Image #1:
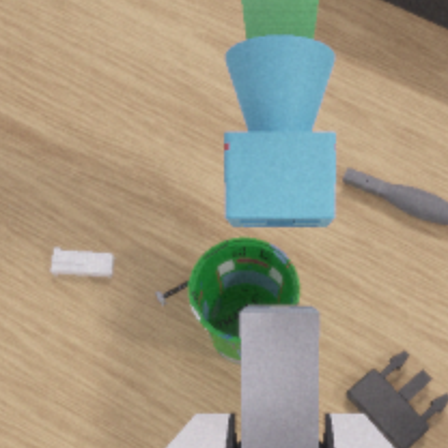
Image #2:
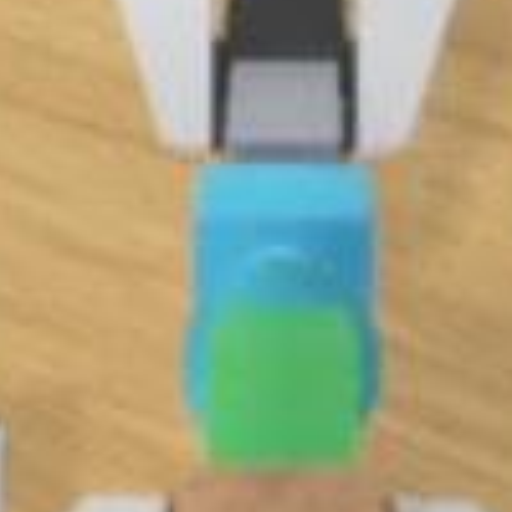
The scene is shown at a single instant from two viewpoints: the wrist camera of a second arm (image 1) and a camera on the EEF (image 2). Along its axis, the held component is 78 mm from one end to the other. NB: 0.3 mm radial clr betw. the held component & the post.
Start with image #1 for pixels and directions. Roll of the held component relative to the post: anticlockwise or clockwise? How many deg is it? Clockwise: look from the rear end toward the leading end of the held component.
0 deg
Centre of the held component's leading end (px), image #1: (279,223)
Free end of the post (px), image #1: (279,306)
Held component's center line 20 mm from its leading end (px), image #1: (279,119)
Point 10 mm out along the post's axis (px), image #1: (279,256)
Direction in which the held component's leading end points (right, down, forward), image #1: [0.00, 1.00, 0.10]
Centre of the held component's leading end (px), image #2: (282,242)
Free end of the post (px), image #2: (283,188)
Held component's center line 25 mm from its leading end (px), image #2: (281,339)
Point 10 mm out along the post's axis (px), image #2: (282,220)
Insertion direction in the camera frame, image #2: [0.02, -0.51, 0.86]
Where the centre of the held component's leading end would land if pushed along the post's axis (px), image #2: (283,188)
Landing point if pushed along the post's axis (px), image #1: (279,306)
